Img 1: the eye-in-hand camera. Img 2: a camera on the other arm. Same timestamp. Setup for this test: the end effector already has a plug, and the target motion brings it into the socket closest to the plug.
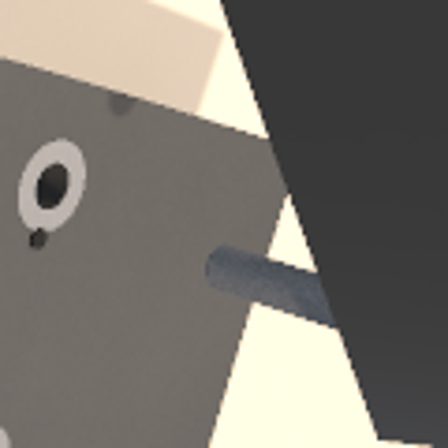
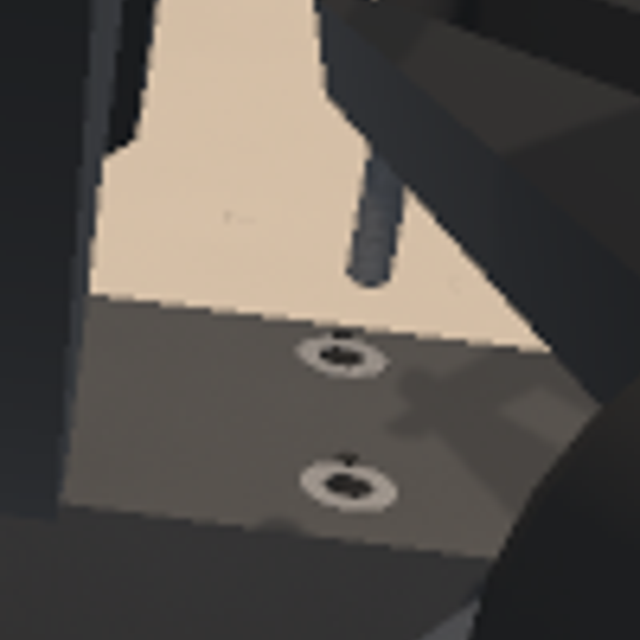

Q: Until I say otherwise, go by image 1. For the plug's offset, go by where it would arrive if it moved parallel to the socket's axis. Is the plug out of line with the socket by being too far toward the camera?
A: No
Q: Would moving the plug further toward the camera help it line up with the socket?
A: Yes
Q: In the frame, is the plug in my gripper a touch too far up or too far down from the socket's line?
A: down
